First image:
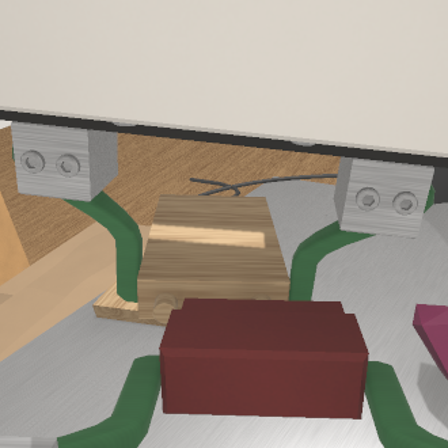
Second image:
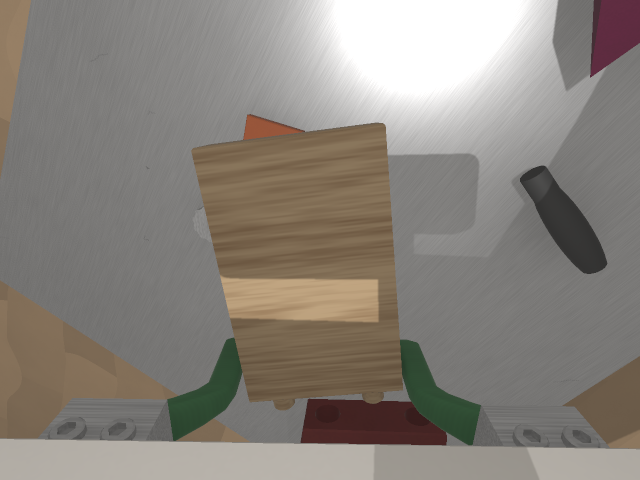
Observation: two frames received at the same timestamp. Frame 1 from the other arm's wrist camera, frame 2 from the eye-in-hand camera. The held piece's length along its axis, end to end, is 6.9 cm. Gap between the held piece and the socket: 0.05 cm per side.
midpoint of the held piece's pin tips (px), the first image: (213, 315)
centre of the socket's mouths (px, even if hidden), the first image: (261, 322)
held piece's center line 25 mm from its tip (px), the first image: (213, 266)
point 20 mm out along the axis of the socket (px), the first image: (261, 283)
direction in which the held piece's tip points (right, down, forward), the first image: [0.06, 0.41, -0.91]
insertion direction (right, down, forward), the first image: [-0.03, 0.34, -0.94]
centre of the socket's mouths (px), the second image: (372, 414)
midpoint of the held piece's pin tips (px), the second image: (328, 400)
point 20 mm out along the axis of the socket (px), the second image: (372, 347)
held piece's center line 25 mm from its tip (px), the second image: (316, 318)
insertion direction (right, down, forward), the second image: [0.03, 0.97, 0.25]
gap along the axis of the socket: 3.5 mm
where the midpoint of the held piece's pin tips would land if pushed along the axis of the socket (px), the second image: (328, 411)
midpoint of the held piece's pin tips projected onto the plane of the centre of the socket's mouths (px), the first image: (212, 323)

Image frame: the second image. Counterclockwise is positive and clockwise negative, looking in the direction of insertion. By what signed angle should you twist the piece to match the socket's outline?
-2°

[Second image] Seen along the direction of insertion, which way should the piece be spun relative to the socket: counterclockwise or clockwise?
It should be spun clockwise.

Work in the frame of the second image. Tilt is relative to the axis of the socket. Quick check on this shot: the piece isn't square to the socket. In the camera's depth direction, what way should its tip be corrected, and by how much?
Toward the camera, 4°

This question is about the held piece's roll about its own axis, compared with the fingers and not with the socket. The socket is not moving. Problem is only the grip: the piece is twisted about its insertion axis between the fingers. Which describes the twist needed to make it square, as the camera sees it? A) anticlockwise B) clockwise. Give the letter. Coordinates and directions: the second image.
A

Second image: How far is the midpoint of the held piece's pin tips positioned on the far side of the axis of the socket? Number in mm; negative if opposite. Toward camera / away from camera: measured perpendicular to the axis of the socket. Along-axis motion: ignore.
0.7

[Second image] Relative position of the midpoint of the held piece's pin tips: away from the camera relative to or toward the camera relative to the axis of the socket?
away

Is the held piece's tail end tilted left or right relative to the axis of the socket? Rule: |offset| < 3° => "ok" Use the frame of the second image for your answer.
left

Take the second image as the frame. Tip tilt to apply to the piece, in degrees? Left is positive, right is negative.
+5°

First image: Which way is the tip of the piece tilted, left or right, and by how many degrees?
Right, 5 degrees

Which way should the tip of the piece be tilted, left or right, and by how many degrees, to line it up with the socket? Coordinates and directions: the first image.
Left, 5 degrees
